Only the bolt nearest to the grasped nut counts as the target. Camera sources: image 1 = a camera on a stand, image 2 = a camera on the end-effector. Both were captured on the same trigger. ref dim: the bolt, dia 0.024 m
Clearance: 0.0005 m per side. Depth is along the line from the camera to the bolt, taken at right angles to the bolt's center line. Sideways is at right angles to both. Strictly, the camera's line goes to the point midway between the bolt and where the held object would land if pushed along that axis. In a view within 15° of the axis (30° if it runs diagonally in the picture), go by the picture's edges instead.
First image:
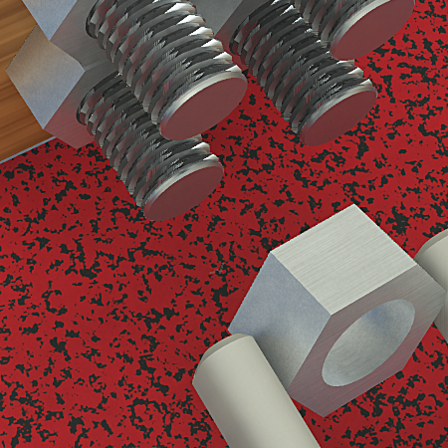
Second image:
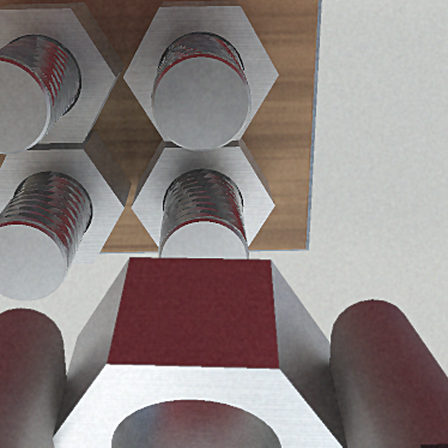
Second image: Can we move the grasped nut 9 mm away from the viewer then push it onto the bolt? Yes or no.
No. Tilt the grasped nut's tail end 3 degrees to the right and 14 degrees toward the viewer, pivoting on its leading end. Then make that move, and slide it straight on.
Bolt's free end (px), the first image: [205, 109]
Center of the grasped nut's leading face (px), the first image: [308, 281]
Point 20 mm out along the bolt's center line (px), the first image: [253, 177]
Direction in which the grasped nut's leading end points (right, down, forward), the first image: [-0.50, -0.61, 0.61]
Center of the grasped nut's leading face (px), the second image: [202, 338]
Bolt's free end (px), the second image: [203, 260]
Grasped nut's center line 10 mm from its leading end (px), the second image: [199, 388]
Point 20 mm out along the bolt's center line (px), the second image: [204, 305]
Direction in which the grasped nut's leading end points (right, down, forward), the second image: [0.05, -0.55, 0.84]
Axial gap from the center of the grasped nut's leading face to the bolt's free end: 44 mm
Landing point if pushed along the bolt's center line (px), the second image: [201, 227]
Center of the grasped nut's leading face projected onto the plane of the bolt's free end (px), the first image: [202, 129]

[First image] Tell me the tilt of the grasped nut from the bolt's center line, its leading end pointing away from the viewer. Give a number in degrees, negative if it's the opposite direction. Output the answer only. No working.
+12
